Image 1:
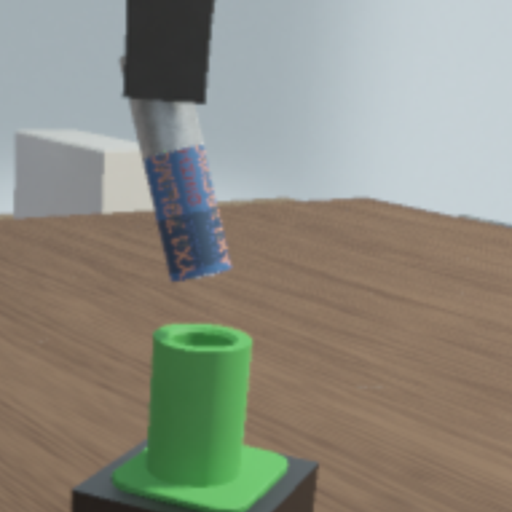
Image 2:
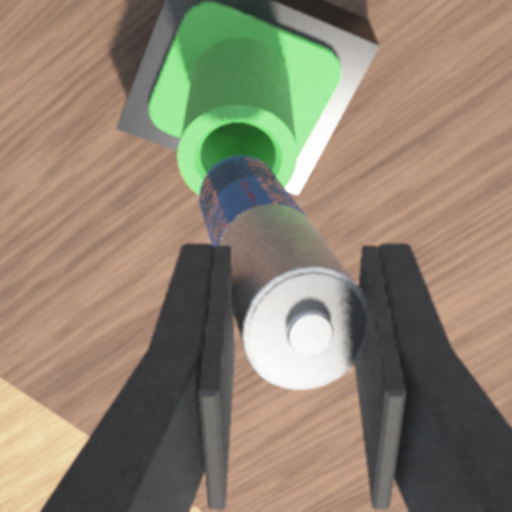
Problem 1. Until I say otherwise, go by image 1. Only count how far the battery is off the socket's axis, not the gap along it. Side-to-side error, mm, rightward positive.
-2 mm

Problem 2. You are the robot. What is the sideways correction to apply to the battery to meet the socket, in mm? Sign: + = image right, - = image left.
+2 mm

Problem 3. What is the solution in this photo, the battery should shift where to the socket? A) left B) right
B

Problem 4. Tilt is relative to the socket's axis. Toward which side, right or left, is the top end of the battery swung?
left

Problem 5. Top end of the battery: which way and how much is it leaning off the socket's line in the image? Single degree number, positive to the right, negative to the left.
-17°

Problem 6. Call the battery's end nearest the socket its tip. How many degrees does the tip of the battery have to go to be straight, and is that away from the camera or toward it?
10°, away from the camera

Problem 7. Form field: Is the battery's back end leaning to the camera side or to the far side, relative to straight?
The back end leans 10° to the far side.
